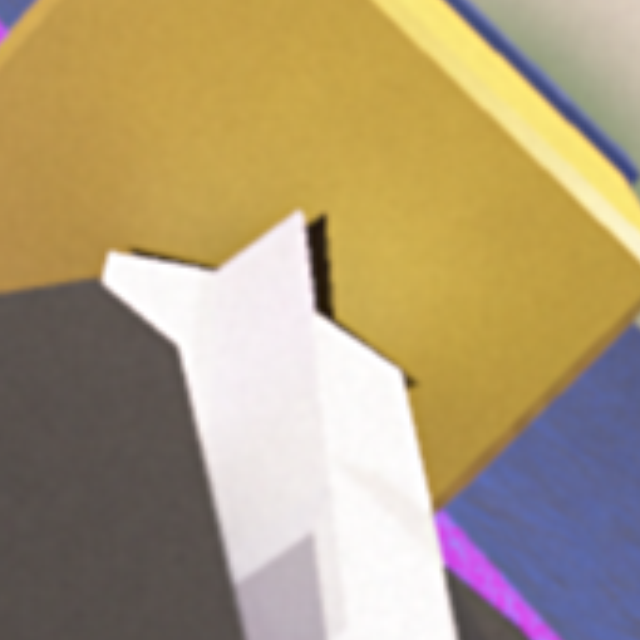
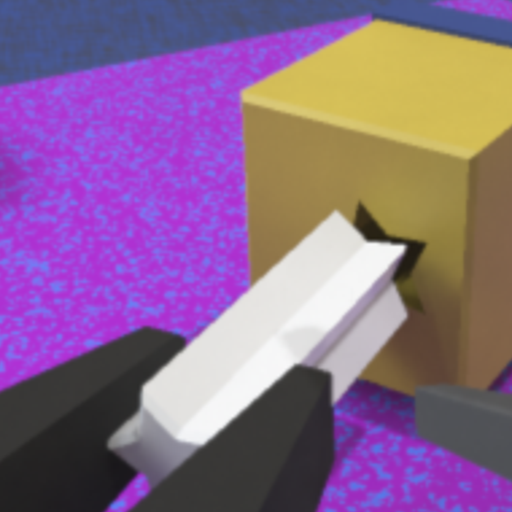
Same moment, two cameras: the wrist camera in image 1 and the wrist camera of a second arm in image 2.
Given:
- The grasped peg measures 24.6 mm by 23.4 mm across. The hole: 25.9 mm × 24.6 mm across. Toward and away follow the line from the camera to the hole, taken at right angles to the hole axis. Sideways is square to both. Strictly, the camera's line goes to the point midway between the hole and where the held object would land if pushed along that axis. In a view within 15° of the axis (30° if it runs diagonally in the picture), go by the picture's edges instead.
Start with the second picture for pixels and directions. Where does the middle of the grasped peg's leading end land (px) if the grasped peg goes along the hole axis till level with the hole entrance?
(369, 260)

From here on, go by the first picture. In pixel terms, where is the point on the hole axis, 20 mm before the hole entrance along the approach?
(237, 424)

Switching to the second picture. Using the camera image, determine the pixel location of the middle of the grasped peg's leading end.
(360, 267)

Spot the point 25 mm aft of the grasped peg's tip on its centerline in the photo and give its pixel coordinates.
(297, 333)

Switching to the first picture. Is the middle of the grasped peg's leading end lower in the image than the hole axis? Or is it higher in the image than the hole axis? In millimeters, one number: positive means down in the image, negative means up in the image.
-1.4

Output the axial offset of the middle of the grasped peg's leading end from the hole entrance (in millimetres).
3.3

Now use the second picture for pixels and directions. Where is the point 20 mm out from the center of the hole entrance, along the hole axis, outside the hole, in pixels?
(320, 311)

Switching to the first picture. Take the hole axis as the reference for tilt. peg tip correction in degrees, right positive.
4

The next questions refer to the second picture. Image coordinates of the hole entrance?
(377, 263)

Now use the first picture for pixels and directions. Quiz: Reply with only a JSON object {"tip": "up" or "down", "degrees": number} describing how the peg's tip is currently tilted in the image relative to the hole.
{"tip": "up", "degrees": 4}

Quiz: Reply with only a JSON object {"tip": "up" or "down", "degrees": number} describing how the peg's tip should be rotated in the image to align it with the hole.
{"tip": "down", "degrees": 4}

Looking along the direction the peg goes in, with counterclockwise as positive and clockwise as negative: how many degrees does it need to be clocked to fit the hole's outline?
-2°

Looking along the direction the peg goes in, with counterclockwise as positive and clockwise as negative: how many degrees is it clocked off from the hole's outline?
2°

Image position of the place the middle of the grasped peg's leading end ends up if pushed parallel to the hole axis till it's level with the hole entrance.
(238, 345)

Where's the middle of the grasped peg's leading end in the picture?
(236, 354)

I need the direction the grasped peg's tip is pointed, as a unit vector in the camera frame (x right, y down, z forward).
[0.00, -0.36, 0.93]

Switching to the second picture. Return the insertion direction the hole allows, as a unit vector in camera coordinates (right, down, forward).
[0.46, -0.40, 0.80]

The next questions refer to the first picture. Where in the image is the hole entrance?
(253, 362)
